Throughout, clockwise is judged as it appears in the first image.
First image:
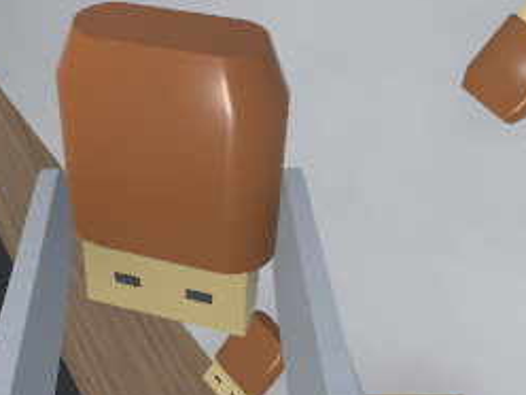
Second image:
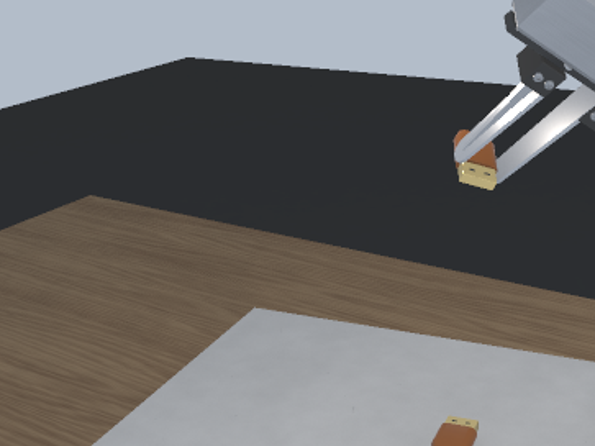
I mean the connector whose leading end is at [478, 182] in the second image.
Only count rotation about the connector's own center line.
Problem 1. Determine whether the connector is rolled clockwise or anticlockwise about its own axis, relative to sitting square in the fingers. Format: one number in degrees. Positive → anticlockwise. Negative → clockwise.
-18
